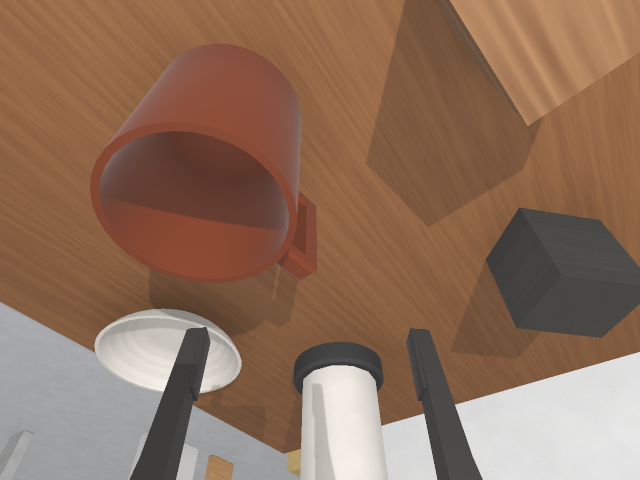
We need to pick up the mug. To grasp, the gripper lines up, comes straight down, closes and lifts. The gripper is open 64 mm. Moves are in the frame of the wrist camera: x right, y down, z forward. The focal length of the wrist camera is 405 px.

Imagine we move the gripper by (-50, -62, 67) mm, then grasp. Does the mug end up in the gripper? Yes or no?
No

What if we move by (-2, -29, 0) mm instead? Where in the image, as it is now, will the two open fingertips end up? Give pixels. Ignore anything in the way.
(201, 243) and (400, 245)

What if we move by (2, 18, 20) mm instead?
(227, 370) and (400, 370)

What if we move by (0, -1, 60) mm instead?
(244, 301) and (380, 302)

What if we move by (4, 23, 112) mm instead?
(266, 329) and (373, 330)
